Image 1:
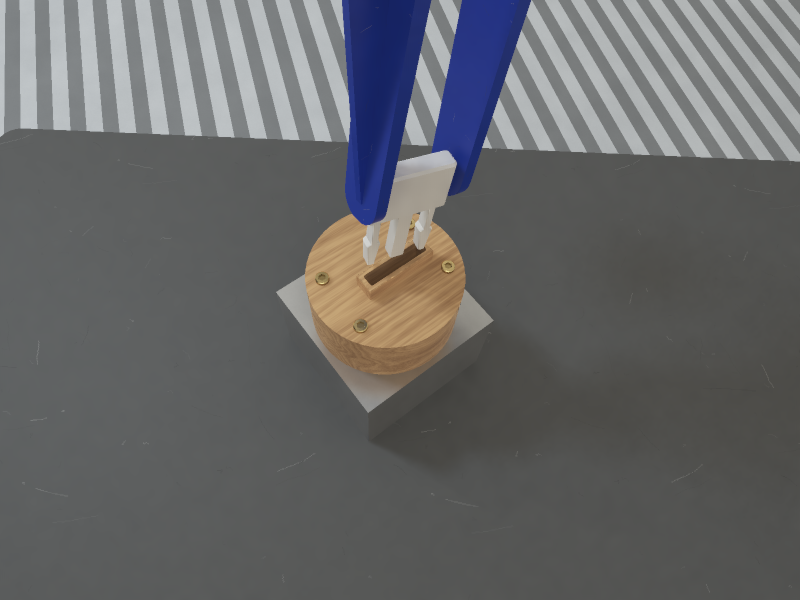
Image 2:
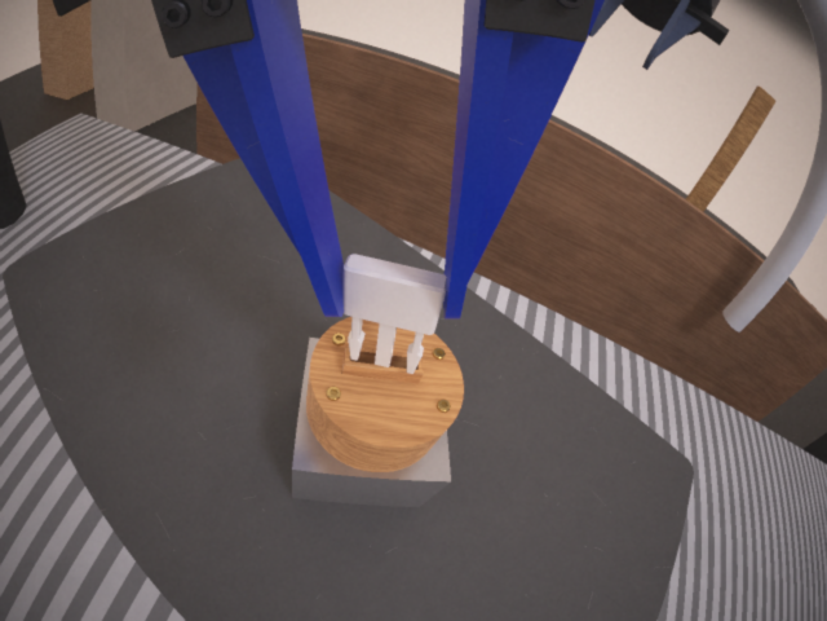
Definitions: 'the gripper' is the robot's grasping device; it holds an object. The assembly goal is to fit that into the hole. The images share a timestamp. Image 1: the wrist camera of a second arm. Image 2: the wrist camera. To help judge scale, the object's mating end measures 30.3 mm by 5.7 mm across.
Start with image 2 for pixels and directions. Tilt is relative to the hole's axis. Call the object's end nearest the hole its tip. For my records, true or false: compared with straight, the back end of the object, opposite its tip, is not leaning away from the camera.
True
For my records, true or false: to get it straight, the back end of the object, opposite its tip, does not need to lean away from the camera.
False
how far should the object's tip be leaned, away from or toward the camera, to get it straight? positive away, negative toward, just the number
-2.7°
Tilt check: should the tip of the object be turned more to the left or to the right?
left
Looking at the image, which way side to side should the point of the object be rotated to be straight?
Left
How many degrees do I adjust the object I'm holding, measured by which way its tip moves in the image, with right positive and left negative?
-7.3°
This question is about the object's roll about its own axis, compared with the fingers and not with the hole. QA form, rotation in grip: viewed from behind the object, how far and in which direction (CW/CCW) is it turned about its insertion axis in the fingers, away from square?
9.5° CW
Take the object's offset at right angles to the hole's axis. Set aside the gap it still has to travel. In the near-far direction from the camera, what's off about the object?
It's too near the camera.
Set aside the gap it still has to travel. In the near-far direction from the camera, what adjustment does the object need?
Move it farther from the camera.
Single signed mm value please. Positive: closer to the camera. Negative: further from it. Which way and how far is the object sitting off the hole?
3.5
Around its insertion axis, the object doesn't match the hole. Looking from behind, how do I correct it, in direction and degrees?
Counter-clockwise by 12.7°
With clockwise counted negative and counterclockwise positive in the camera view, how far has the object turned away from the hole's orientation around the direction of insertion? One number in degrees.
-12.7°
